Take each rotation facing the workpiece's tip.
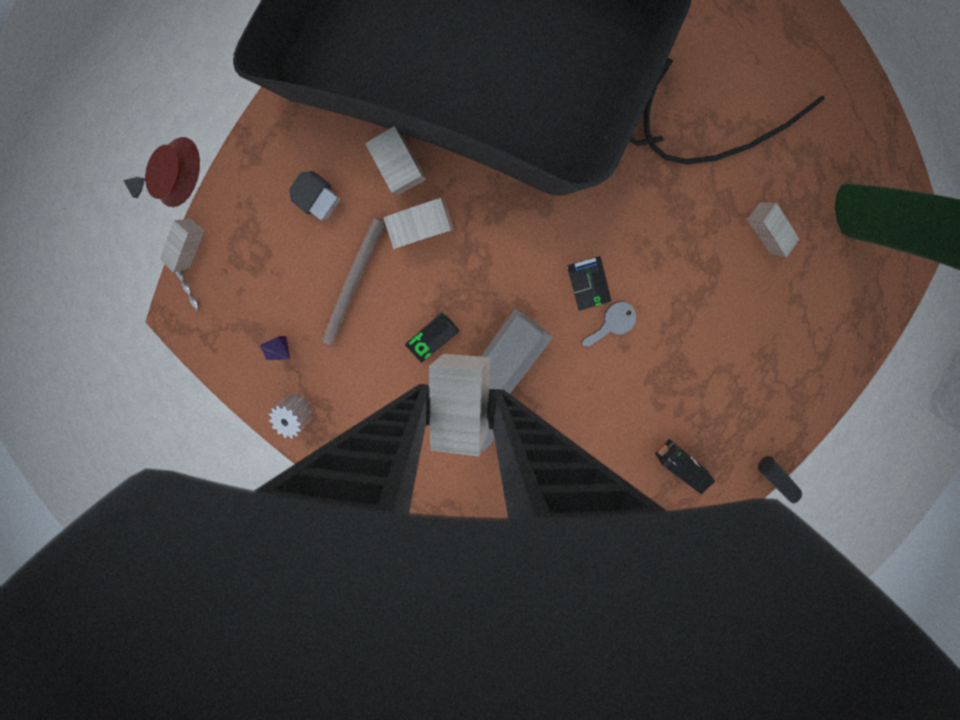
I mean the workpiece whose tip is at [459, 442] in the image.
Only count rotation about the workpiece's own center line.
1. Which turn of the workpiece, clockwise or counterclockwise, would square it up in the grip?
Clockwise
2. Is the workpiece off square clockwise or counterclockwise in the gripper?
Counterclockwise
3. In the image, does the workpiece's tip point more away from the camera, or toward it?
Away
